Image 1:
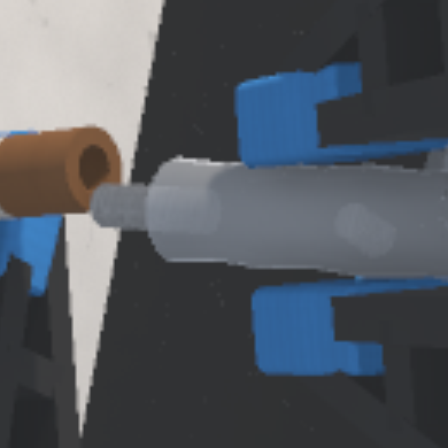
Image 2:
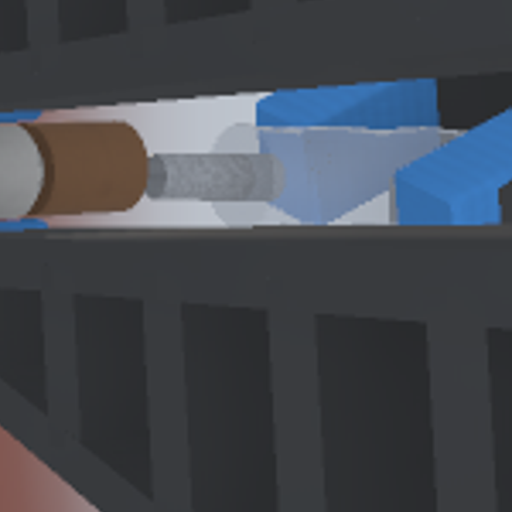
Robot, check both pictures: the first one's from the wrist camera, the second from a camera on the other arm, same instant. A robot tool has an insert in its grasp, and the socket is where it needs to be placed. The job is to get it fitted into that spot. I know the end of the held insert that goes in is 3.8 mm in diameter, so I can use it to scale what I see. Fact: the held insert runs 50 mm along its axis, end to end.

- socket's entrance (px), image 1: (94, 168)
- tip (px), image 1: (103, 205)
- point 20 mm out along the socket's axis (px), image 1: (284, 149)
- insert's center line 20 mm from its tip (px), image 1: (296, 216)
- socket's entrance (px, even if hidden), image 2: (118, 166)
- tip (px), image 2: (153, 176)
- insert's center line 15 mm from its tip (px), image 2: (308, 177)
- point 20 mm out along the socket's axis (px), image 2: (304, 157)
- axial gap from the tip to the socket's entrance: 1 mm
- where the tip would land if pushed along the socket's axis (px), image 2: (143, 177)
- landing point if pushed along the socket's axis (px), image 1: (95, 206)
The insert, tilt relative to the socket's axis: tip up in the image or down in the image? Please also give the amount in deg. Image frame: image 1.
6° up
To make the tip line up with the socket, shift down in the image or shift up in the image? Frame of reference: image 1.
up
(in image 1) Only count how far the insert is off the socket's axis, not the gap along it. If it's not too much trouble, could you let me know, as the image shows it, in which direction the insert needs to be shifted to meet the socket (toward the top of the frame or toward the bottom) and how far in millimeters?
Toward the top of the frame, 3 mm
